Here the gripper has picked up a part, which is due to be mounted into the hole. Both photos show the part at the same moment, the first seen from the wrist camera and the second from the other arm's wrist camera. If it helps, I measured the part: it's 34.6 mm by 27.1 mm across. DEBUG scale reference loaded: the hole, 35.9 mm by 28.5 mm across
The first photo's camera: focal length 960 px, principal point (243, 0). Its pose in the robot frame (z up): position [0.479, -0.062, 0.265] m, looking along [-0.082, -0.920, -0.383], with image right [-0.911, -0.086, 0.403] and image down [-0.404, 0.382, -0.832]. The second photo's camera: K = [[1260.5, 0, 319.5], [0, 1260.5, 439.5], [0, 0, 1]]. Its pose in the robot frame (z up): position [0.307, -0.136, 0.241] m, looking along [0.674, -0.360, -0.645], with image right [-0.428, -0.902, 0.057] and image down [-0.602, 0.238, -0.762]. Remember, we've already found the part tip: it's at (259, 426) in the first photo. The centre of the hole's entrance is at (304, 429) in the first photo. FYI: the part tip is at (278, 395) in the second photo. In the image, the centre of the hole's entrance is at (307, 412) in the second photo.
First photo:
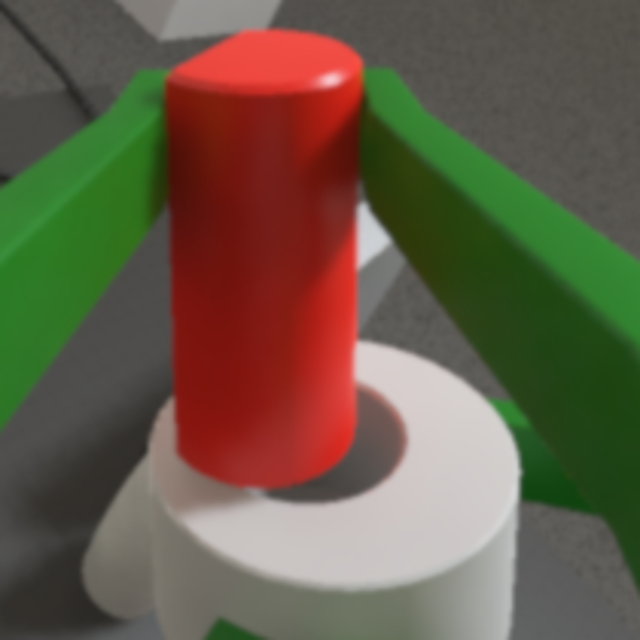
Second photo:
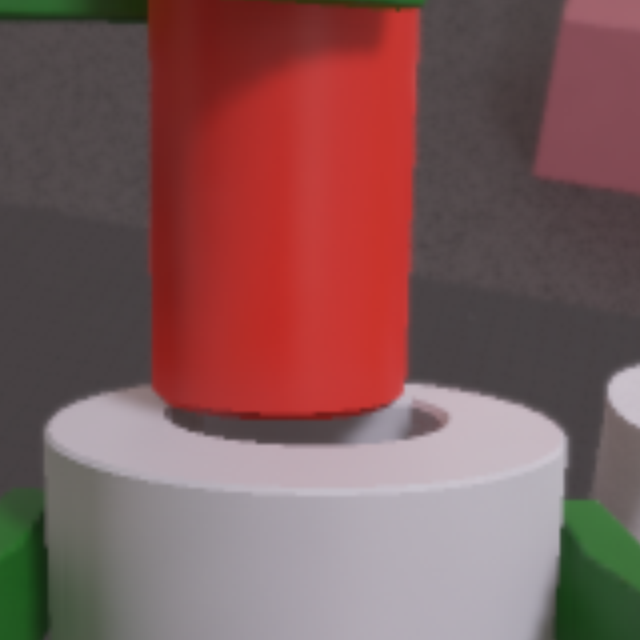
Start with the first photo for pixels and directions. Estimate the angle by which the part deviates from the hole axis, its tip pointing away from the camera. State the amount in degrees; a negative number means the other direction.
0

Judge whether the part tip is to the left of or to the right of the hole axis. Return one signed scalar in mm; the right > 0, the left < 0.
-8.2

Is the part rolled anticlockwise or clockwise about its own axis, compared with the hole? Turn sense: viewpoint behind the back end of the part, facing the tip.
Anticlockwise

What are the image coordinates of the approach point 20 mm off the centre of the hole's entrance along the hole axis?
(304, 332)

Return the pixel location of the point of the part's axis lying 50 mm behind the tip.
(258, 172)

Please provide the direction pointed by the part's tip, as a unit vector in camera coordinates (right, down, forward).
[0.01, 0.98, 0.22]

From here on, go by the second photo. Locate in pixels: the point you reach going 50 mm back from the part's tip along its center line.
(284, 14)

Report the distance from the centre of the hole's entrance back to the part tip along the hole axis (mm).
0.9 mm

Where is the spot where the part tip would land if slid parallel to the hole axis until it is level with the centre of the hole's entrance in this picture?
(278, 401)

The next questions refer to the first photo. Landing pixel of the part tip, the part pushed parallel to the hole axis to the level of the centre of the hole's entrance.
(259, 430)

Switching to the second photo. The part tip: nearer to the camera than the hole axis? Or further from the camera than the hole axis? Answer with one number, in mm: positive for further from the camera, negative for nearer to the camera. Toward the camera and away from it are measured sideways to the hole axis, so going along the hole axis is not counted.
7.2

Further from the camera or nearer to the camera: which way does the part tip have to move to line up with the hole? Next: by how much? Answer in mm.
Nearer, 7.2 mm
